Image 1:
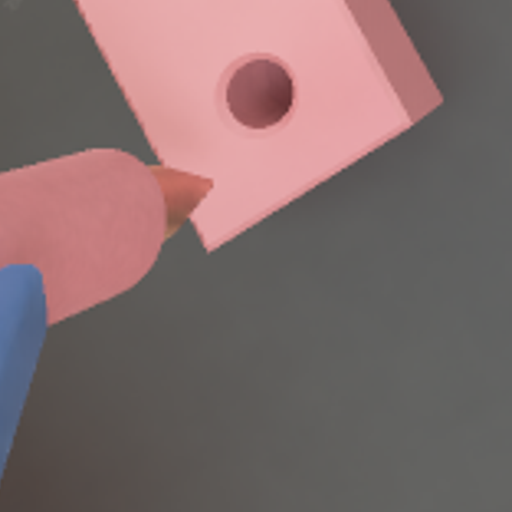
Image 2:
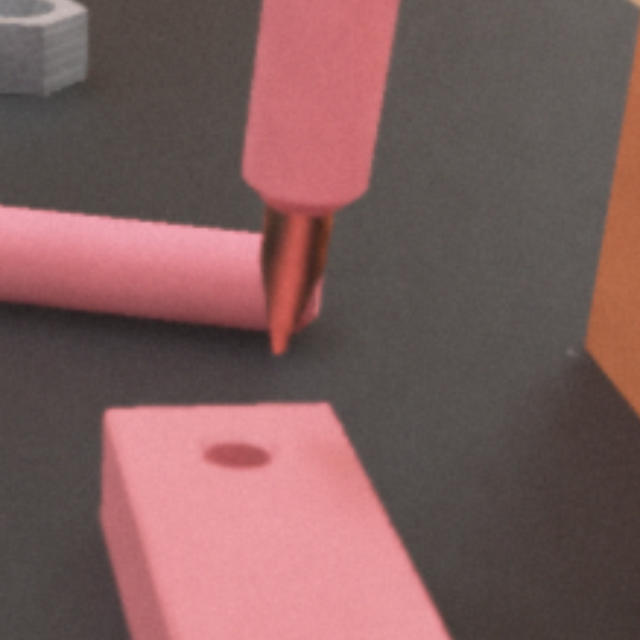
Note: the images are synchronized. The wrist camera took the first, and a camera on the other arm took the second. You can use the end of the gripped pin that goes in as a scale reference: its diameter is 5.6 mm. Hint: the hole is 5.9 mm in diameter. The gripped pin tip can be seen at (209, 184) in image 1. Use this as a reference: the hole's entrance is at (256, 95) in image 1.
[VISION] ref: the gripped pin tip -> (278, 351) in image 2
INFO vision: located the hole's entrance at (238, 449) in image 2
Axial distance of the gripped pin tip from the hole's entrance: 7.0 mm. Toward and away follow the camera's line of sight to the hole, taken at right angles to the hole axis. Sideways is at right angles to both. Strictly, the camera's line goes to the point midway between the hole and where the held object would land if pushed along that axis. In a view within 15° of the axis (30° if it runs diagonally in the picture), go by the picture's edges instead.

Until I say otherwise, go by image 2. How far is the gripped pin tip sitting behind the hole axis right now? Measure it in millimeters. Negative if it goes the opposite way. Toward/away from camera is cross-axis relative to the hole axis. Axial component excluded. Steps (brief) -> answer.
Image 2: leading end at (278, 351), hole at (238, 449)
Image 1: leading end at (209, 184), hole at (256, 95)
Let g be the gap along the axis, d the offset away from image 2's camera, and s the offset to the right in image 2
s ≈ 2.8 mm
In image 2 it looks 8.5 mm out along the axis: 0.9 g + 0.43 d = 8.5
In image 1 it looks 4.8 mm across the axis (down is positive): 0.99 d - 0.12 s = 4.8
Solving: g = 7.0 mm, d = 5.2 mm
So: 5.2
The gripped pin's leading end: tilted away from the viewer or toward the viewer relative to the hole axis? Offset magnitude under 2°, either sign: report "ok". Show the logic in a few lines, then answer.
If it were straight, the gripped pin would be seen about 67° from end-on
It's seen about 62° from end-on
Its rear end leans 67 - 62 = 5° toward the viewer, so its leading end points away from the viewer
So: Away
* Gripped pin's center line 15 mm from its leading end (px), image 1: (105, 220)
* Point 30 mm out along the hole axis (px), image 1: (83, 181)
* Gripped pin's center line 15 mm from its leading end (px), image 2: (303, 187)
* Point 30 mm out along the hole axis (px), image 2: (264, 96)
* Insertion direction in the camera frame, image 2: [-0.03, 0.83, 0.56]
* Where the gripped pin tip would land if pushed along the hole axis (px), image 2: (272, 426)
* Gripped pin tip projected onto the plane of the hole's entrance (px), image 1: (242, 164)
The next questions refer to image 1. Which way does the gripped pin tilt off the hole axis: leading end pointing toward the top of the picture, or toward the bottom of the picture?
Down
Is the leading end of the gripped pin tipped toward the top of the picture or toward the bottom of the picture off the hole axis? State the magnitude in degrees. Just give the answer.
Down, 6°
